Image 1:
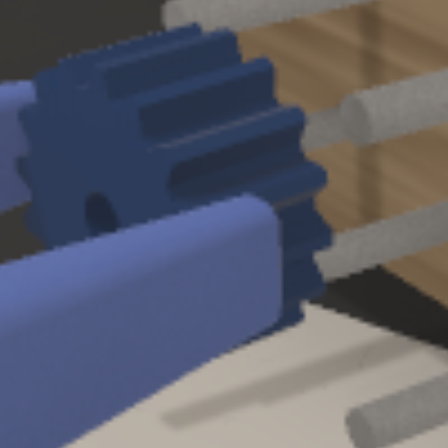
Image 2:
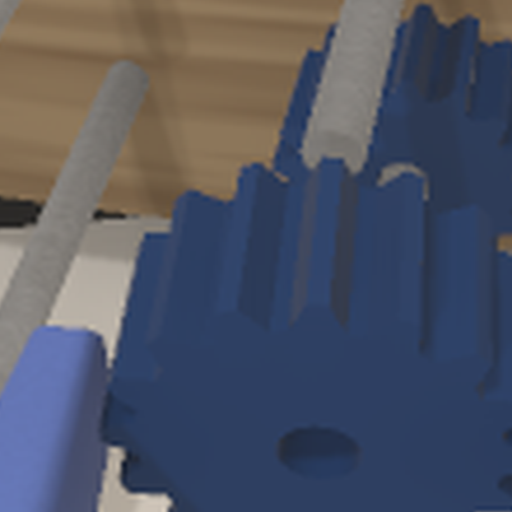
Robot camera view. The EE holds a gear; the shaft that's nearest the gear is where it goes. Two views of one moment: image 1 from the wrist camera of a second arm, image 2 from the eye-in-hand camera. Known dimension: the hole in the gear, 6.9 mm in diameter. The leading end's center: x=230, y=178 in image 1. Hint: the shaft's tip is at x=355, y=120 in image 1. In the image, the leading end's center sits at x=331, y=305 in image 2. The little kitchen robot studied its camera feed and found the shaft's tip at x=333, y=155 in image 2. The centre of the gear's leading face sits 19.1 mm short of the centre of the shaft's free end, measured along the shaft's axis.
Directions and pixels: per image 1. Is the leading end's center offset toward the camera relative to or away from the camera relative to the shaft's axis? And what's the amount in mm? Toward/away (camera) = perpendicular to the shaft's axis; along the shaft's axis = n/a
toward, 2.1 mm

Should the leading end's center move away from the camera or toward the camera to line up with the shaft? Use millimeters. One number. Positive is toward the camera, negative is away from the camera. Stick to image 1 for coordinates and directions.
-2.1

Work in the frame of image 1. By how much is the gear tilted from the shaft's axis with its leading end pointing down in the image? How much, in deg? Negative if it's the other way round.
-3

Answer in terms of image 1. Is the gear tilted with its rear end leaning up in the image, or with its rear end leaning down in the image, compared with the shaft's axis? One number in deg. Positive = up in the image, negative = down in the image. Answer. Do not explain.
-3

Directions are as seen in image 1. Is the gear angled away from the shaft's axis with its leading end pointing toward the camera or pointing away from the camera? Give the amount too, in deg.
away, 5°

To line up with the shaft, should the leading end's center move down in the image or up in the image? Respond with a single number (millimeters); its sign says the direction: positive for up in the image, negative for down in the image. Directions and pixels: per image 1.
2.6

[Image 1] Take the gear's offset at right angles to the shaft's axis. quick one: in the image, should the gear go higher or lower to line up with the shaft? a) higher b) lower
a
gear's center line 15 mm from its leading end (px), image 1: x=119, y=216
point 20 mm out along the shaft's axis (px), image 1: x=209, y=160
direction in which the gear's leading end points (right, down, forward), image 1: [0.69, -0.23, 0.68]
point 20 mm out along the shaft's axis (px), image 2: x=294, y=298
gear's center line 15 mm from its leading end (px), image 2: x=320, y=433
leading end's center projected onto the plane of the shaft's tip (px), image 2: x=364, y=168
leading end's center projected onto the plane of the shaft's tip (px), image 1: x=370, y=139
